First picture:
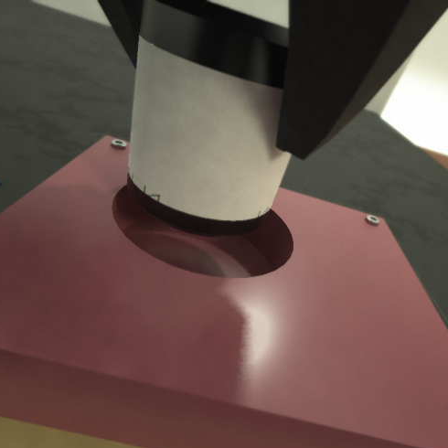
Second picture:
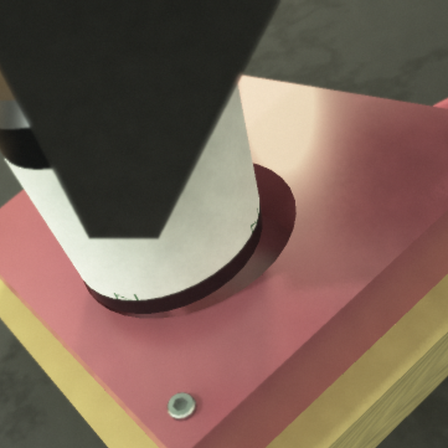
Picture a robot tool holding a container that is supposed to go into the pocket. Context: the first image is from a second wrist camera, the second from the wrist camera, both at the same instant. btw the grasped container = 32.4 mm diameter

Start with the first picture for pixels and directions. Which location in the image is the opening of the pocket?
[207, 217]
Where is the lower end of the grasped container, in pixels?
[198, 201]
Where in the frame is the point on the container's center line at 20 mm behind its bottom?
[219, 112]
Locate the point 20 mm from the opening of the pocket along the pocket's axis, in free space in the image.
[231, 127]
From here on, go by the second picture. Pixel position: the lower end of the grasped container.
[171, 250]
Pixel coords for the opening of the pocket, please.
[180, 231]
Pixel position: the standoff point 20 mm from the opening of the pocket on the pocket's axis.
[143, 131]
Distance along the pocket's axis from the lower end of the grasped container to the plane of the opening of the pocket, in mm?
1 mm
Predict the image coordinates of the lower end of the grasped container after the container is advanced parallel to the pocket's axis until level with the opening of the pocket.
[172, 253]
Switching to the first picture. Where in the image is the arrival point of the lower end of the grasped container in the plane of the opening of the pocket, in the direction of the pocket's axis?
[197, 204]
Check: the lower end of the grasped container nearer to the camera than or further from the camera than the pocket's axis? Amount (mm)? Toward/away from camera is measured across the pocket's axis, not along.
5 mm further
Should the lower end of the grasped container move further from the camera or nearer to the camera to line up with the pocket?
Nearer
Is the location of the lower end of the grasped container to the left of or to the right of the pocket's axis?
Left
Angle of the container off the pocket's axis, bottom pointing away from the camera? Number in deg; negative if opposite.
0
